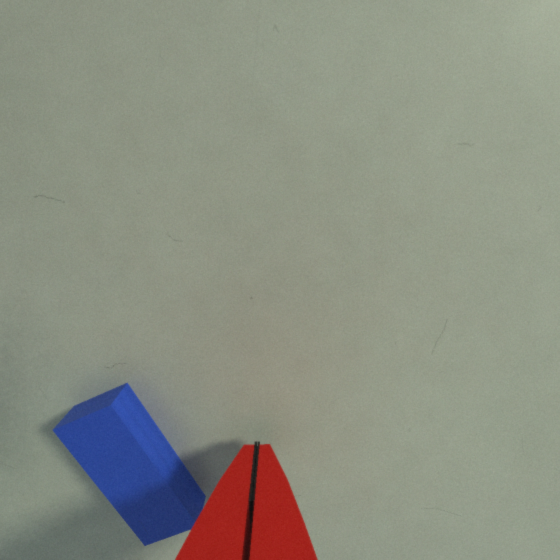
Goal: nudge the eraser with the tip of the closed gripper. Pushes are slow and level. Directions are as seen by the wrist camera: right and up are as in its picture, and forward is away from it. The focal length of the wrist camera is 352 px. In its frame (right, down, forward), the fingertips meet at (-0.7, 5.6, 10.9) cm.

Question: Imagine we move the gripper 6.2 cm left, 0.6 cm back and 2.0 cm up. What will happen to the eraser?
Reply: It slides, and turns counterclockwise by about 35° (seen from above).
